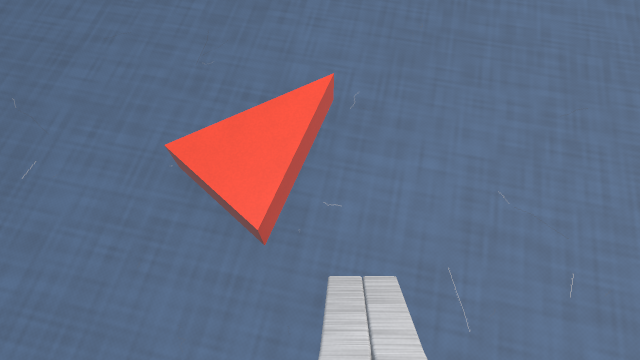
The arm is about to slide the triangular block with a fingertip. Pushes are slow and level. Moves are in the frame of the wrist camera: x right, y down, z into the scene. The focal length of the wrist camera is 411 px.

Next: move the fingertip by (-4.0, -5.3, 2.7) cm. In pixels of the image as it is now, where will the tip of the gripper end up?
(242, 135)

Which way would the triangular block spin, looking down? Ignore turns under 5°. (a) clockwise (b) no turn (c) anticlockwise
a

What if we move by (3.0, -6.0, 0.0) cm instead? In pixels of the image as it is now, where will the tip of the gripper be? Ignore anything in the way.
(465, 101)
